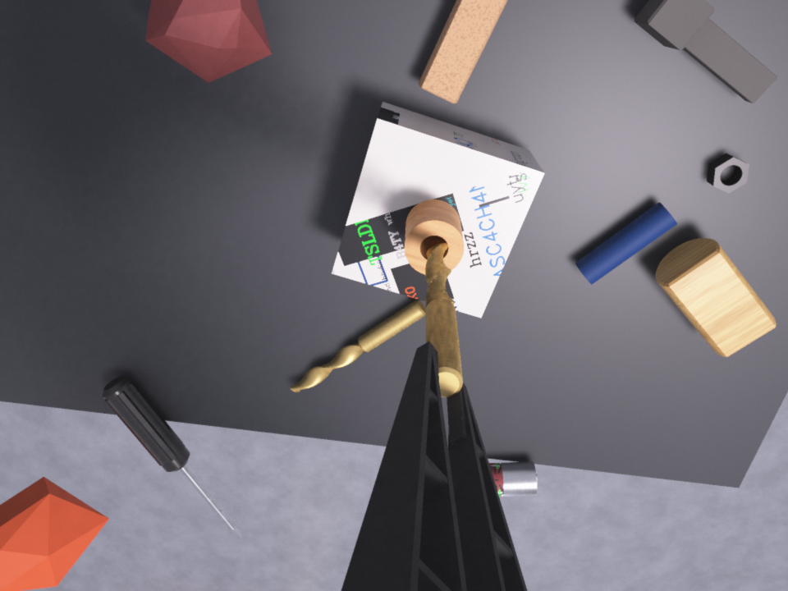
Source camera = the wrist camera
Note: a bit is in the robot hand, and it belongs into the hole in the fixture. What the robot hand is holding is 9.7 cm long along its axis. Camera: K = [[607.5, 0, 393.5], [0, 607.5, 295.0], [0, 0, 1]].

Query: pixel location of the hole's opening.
[434, 248]

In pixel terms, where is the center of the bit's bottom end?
[437, 249]

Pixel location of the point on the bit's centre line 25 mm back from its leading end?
[438, 275]

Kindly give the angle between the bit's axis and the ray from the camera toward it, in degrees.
23

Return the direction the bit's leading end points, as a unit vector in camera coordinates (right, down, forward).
[0.04, -0.46, 0.89]

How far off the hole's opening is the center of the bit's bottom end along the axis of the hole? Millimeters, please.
1.5 mm

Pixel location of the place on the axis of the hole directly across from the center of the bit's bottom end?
[434, 250]

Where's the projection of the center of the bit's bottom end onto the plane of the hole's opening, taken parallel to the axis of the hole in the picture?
[437, 248]

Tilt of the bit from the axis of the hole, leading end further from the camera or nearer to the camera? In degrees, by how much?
0 degrees

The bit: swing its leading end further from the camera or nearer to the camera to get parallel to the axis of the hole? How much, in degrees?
0 degrees
